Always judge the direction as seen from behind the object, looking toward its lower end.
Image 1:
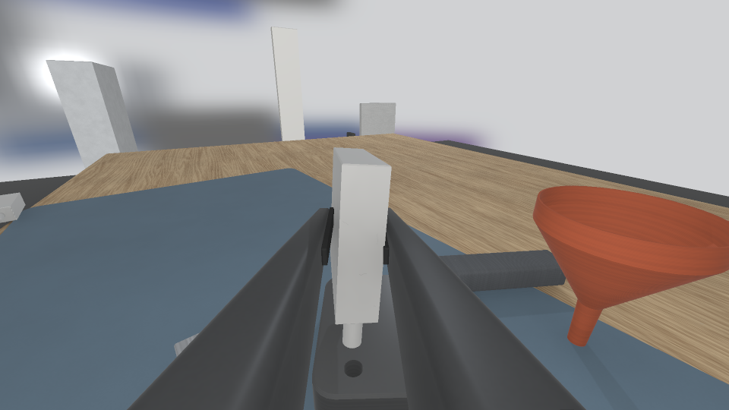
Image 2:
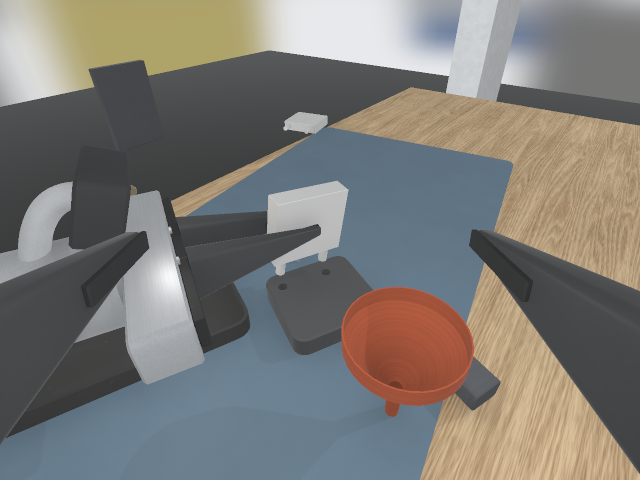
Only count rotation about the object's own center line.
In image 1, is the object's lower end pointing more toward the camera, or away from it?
away

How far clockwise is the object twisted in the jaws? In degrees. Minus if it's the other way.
-6

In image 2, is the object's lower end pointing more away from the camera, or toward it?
away
